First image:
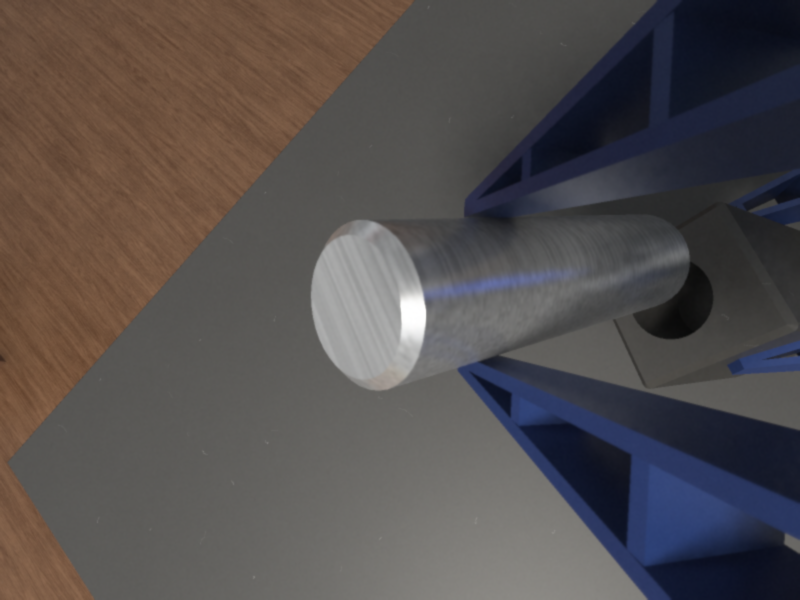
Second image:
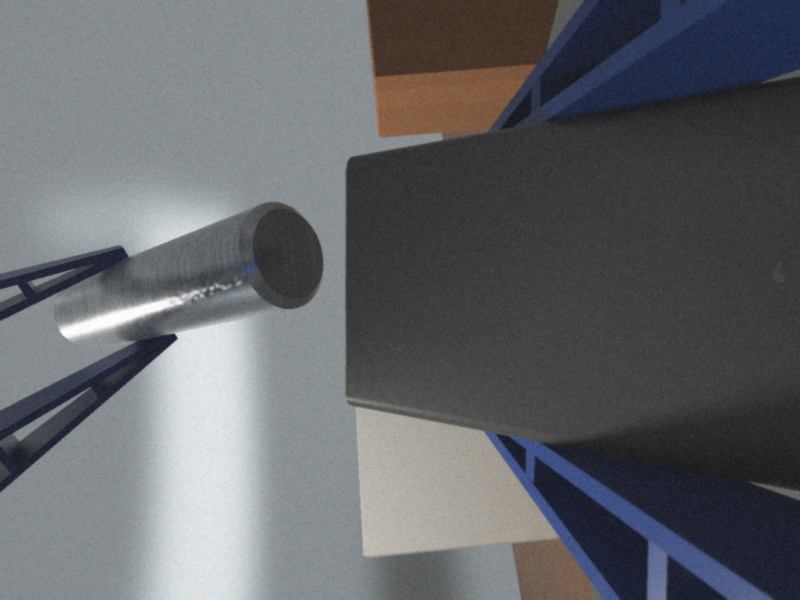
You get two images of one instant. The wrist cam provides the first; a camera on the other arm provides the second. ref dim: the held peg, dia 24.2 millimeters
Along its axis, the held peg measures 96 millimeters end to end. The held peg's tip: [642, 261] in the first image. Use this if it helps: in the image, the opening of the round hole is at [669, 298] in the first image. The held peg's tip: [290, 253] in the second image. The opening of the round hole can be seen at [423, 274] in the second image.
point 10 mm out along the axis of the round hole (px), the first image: [652, 297]
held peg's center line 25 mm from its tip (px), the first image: [596, 268]
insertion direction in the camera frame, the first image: [0.78, 0.04, 0.62]
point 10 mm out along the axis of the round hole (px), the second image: [384, 275]
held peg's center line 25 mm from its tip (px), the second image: [222, 273]
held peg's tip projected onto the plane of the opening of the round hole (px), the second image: [394, 249]
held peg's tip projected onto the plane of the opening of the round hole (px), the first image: [691, 269]
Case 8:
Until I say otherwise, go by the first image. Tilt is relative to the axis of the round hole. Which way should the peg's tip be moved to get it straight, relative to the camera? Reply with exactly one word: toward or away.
toward
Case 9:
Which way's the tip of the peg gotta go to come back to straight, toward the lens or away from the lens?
Toward
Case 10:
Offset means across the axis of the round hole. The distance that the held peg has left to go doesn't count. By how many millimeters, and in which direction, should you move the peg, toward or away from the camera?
5 mm away from the camera
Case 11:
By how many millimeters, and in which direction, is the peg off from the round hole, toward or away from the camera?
5 mm toward the camera
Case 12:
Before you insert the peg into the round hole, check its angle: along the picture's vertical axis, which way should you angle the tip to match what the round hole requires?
Down
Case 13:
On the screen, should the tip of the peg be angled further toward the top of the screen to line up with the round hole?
No
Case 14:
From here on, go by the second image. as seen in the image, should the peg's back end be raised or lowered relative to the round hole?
it should be raised.
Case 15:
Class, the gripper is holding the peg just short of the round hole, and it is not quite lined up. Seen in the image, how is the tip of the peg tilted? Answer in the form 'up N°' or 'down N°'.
up 10.0°
